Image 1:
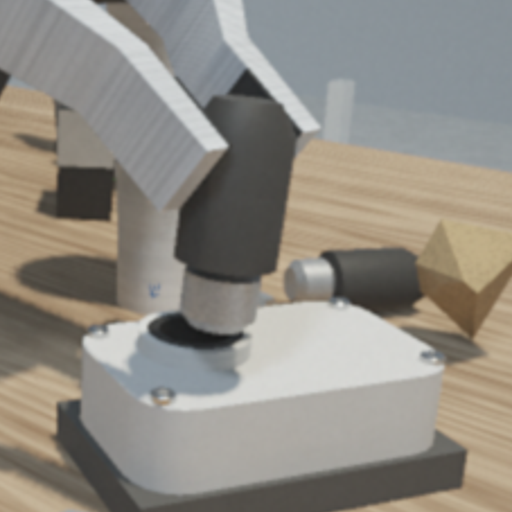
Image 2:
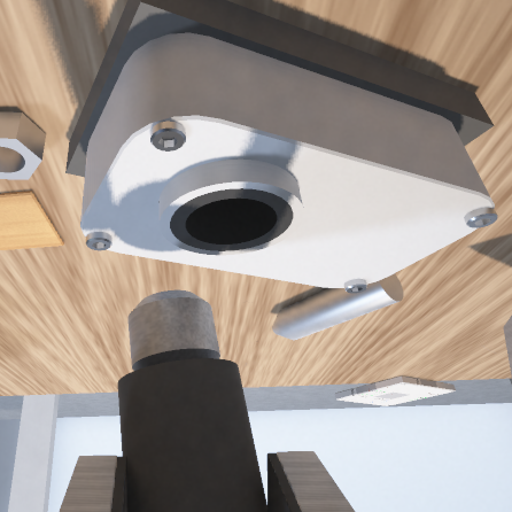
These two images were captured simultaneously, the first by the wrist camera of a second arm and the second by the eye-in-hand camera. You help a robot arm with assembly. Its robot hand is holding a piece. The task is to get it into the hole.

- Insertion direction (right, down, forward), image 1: [-0.02, 0.96, 0.28]
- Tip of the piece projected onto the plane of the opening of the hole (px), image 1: (212, 363)
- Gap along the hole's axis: 9 mm
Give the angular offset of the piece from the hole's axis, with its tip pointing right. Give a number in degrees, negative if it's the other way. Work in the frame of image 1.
-4
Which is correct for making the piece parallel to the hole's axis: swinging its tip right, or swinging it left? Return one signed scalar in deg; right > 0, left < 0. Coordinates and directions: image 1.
4
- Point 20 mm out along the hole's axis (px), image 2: (244, 332)
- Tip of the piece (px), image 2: (168, 301)
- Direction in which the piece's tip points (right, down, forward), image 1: [-0.10, 0.97, 0.22]
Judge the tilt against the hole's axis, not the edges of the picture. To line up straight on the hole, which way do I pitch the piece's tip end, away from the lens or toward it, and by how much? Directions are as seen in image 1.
Away from the lens, 4°
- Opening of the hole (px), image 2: (230, 222)
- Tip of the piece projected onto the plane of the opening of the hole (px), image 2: (166, 259)
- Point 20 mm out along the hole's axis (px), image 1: (200, 249)
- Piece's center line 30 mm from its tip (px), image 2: (192, 481)
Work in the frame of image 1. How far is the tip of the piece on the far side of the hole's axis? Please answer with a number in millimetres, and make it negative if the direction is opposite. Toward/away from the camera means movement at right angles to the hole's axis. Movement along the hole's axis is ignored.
-18
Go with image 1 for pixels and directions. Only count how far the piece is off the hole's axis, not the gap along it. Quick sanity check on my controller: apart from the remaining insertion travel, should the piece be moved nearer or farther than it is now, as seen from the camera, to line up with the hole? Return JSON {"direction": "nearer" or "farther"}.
{"direction": "farther"}
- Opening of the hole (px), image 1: (194, 330)
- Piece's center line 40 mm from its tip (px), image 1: (242, 139)
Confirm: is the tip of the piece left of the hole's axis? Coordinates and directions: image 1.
No
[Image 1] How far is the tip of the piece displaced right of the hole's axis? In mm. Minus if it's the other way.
5
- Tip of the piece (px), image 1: (215, 324)
